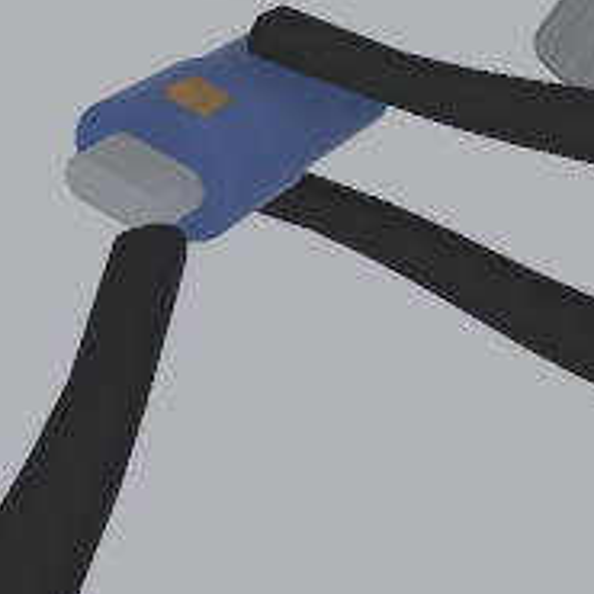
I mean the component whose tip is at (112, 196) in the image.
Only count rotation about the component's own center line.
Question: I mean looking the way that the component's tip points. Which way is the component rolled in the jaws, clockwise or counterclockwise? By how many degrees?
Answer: 10° clockwise
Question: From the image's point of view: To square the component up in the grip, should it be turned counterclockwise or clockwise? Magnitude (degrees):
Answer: 10° clockwise
